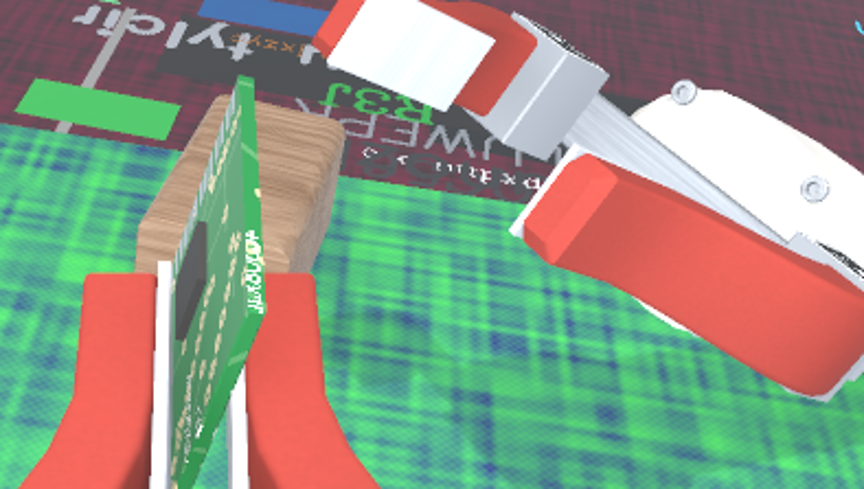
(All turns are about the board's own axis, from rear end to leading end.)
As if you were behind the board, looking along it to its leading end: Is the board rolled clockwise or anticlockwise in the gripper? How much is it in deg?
clockwise, 15.8°
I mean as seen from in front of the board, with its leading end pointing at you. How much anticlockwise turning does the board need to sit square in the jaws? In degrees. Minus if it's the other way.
-15.8
